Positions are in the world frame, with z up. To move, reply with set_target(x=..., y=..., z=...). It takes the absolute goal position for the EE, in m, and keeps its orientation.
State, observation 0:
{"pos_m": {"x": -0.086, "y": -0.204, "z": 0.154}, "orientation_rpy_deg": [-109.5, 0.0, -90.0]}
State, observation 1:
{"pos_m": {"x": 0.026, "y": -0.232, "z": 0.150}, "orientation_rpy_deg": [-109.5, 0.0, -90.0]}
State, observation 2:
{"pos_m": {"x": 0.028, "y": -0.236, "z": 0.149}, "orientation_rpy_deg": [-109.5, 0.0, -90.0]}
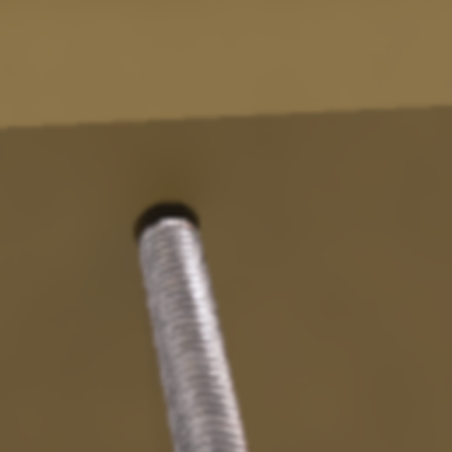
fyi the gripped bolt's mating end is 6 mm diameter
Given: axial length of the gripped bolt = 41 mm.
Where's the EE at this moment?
{"x": 0.028, "y": -0.236, "z": 0.149}
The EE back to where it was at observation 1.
set_target(x=0.026, y=-0.232, z=0.150)
